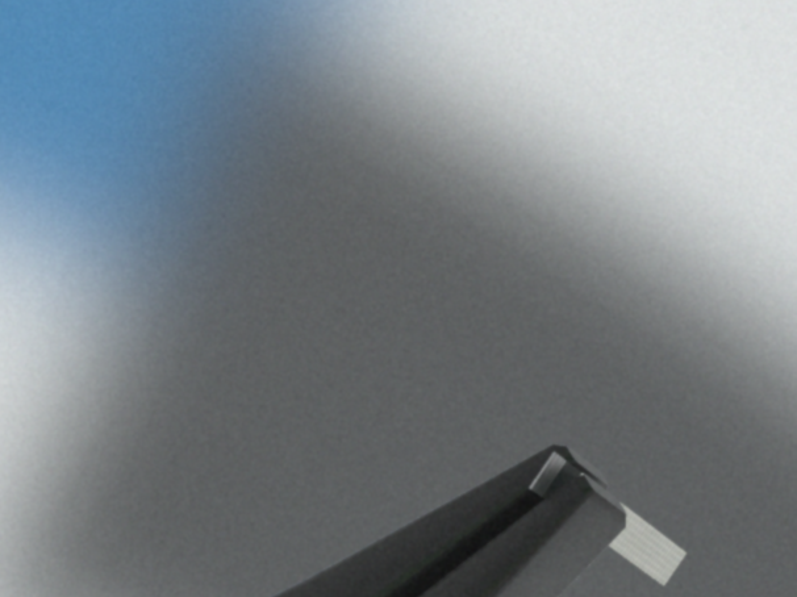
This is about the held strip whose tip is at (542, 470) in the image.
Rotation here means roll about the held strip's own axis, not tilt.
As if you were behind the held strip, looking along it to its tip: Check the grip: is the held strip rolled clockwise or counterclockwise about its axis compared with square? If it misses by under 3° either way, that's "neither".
clockwise
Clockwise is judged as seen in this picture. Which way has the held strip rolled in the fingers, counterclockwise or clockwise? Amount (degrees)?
counterclockwise, 22.0°
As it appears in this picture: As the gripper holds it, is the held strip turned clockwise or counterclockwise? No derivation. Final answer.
counterclockwise
